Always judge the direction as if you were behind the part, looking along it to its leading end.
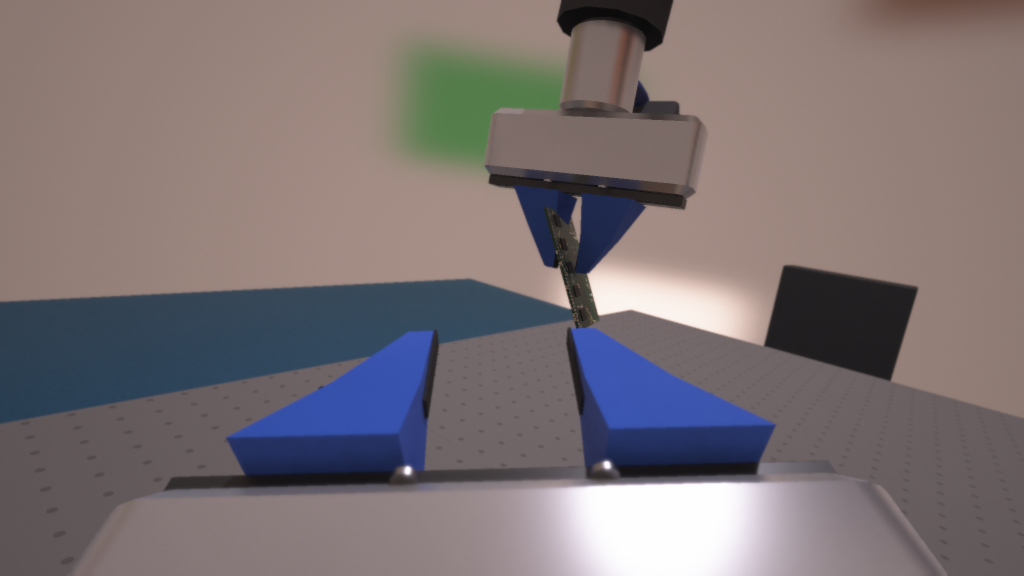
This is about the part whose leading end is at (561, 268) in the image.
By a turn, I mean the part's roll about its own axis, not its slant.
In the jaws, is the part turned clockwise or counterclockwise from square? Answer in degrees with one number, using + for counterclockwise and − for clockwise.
-26.2

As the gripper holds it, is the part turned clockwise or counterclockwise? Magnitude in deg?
clockwise, 26.2°

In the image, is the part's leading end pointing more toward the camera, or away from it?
toward
